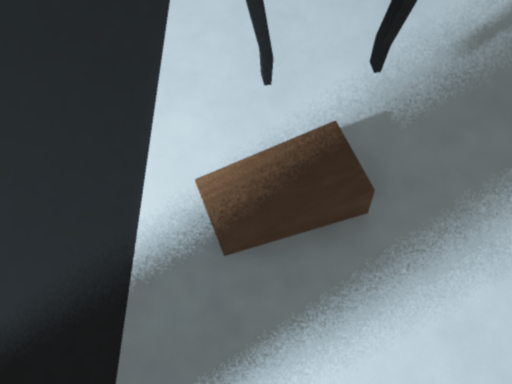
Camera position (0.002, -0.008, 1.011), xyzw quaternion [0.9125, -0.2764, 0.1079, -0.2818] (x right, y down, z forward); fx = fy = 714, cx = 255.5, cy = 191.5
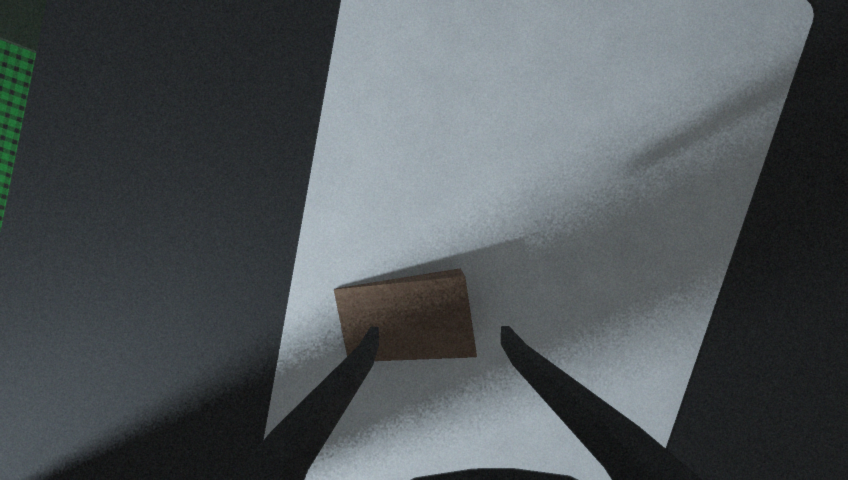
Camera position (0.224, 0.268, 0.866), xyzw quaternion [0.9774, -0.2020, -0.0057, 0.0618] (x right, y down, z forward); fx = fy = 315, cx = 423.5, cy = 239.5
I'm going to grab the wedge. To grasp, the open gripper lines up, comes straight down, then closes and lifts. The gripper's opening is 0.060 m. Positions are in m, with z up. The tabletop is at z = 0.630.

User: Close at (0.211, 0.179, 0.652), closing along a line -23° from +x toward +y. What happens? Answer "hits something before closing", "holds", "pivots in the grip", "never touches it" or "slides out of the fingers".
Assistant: slides out of the fingers
